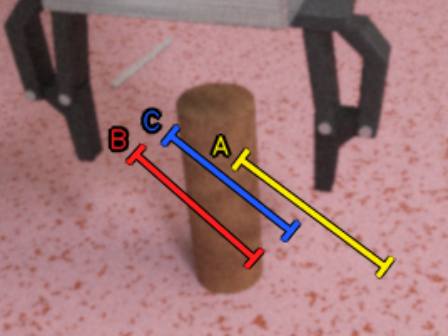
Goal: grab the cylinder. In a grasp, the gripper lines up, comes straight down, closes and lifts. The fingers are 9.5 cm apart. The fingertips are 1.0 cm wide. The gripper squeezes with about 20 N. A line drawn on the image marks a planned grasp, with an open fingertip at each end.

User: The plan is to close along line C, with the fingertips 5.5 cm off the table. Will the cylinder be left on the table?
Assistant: No.
